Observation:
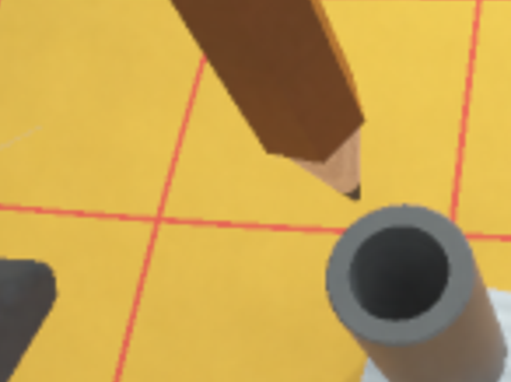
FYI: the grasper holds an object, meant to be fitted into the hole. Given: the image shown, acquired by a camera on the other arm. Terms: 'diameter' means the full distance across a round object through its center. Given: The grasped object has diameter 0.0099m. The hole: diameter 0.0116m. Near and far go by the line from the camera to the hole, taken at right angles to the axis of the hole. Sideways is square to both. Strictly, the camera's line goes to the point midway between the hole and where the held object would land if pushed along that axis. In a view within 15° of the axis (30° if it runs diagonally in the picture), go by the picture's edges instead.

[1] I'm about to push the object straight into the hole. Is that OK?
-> Yes. It's lined up and straight, so push it straight in.
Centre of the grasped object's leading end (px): (355, 196)
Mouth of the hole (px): (398, 272)
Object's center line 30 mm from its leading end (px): (267, 32)
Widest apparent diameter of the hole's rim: 102 px
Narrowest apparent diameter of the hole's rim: 94 px
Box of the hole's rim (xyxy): [348, 225, 449, 321]
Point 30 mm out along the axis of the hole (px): (335, 159)
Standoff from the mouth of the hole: 22.0 mm
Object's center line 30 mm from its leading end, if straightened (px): (267, 32)
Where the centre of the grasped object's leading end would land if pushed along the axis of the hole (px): (399, 274)
